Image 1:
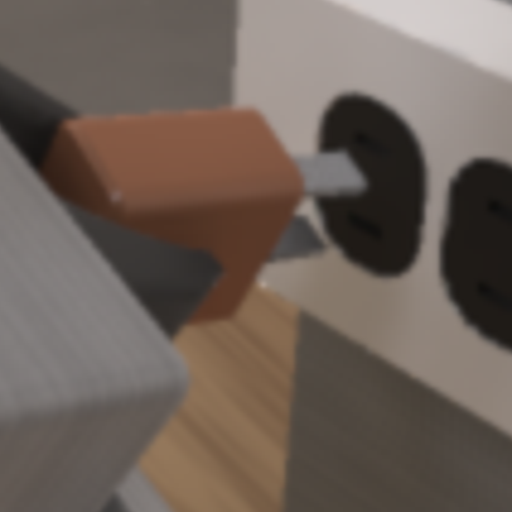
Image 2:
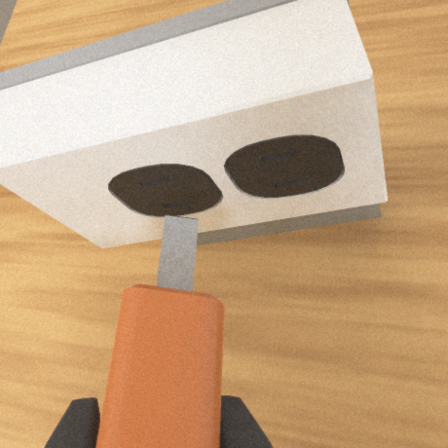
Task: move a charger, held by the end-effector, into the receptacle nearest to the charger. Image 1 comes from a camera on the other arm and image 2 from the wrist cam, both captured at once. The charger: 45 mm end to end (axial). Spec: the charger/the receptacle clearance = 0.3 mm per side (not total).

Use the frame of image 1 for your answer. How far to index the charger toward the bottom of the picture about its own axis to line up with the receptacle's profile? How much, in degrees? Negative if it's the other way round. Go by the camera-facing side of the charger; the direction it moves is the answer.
-23
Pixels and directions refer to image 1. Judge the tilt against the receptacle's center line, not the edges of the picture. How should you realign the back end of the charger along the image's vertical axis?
Tilt it down
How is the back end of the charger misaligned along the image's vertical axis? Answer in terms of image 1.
Tilted up
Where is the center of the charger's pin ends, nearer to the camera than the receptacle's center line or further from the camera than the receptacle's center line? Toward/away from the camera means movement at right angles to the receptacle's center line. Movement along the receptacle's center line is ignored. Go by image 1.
Nearer
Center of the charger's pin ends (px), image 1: (335, 203)
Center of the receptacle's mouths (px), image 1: (368, 186)
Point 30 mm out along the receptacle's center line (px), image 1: (207, 246)
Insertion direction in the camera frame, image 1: [0.73, -0.25, 0.64]
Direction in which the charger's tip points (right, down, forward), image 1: [0.78, -0.07, 0.62]
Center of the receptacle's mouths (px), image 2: (166, 193)
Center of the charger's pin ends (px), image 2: (180, 232)
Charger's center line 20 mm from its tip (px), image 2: (169, 340)
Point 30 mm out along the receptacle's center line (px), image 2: (173, 349)
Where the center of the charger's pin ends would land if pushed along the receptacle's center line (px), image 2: (177, 188)
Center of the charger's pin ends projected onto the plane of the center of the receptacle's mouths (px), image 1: (384, 185)
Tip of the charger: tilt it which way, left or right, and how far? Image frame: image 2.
9° to the left
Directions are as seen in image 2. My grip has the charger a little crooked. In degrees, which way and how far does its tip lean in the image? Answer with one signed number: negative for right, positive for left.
-9°
